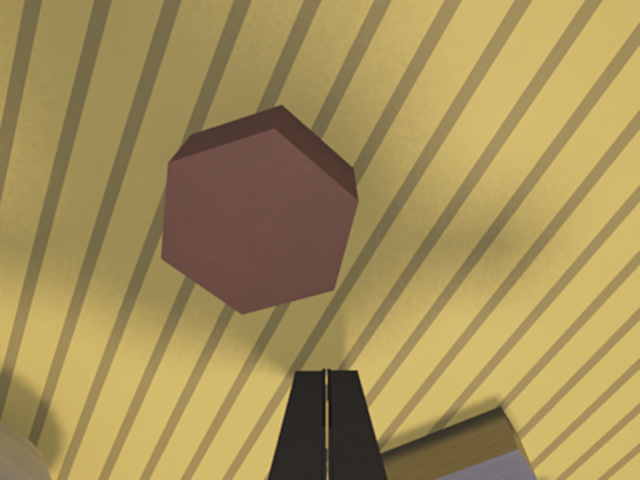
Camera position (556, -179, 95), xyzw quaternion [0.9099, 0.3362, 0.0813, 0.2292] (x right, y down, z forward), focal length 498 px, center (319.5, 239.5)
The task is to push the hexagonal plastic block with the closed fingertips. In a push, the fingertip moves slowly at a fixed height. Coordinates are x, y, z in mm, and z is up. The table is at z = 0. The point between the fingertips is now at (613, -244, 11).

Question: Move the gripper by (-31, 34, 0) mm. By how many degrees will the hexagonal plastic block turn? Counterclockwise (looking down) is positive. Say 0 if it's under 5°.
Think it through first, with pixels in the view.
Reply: The push goes from (326, 395) to (319, 215).
In the view, it goes mostly up.
The center of mass is at (261, 211). Projected to the push's height, it's at (260, 216).
The push's line passes right of the center of mass.
Pushing up, right of the center of mass, turns it counterclockwise.
Answer: 31
